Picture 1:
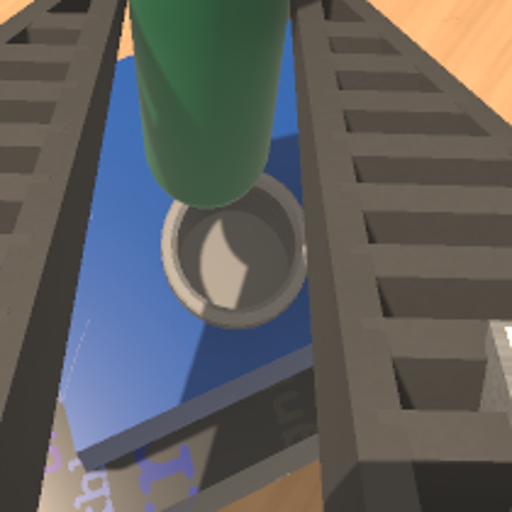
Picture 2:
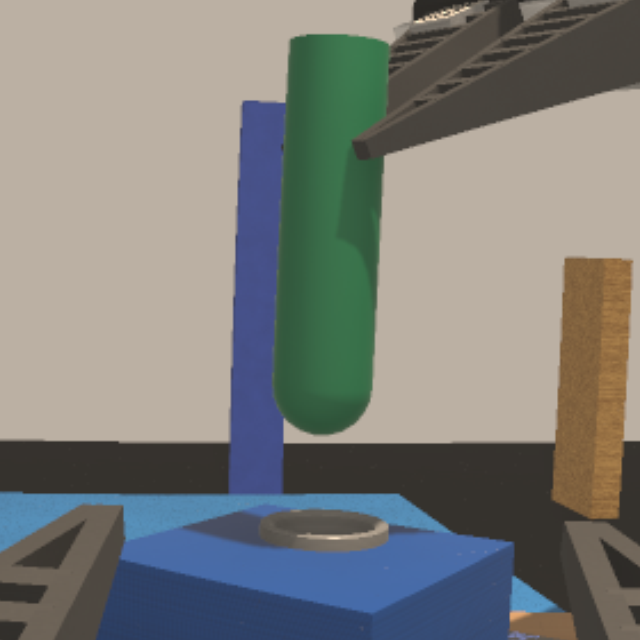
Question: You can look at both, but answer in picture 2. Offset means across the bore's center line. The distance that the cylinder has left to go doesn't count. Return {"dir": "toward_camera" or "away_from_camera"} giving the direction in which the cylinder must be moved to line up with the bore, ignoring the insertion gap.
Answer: {"dir": "away_from_camera"}
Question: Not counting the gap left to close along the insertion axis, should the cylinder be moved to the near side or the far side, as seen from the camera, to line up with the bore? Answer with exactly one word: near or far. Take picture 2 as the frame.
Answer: far
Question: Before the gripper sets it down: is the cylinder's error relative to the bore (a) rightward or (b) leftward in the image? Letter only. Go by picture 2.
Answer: b
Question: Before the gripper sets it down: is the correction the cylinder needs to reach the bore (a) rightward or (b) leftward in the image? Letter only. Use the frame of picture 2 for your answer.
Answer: a
